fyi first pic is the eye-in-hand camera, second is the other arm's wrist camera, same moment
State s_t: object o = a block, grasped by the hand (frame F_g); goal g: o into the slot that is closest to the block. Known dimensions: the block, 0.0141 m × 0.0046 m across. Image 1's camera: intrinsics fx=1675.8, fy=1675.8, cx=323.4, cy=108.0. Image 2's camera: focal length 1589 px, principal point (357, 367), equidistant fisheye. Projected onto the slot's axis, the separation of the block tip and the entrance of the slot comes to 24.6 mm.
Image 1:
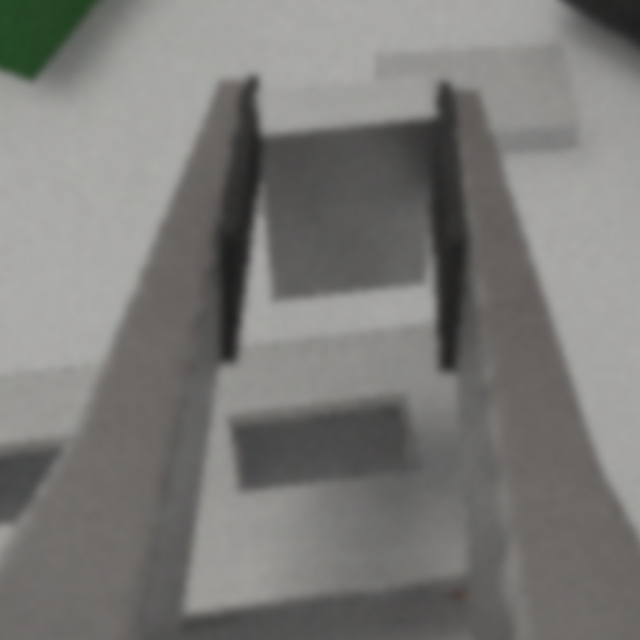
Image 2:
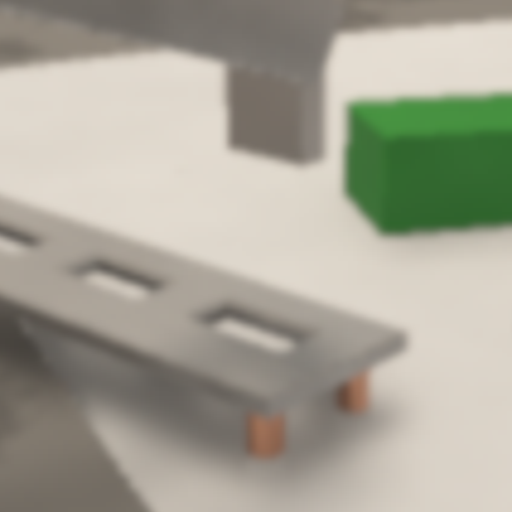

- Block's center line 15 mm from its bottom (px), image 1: (346, 172)
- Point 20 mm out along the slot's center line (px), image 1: (327, 329)
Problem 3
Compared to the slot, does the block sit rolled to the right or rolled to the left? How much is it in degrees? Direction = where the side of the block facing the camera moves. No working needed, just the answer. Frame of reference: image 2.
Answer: 1° left
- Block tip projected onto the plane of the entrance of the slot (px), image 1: (339, 415)
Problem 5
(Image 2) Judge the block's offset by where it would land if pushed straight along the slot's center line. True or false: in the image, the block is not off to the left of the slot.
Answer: True
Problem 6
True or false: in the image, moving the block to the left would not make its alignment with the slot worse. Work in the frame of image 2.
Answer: True
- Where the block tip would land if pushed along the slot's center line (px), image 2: (276, 321)
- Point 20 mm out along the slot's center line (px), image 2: (251, 188)
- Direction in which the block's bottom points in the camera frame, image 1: [0.01, 0.64, 0.77]
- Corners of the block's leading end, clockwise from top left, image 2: (227, 149), (251, 141), (327, 159), (303, 168)
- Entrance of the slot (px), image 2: (252, 323)
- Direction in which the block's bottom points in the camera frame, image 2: [0.02, 0.91, 0.42]
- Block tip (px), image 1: (345, 273)
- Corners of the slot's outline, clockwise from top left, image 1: (236, 420), (399, 399), (413, 462), (245, 485)
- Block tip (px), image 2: (276, 154)
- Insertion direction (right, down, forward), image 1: [-0.02, 0.66, 0.75]
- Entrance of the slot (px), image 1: (324, 441)
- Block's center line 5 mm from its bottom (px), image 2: (275, 118)
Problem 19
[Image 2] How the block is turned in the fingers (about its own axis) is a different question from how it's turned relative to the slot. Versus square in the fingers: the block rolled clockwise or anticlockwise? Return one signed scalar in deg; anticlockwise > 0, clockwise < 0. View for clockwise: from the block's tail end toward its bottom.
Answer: +10
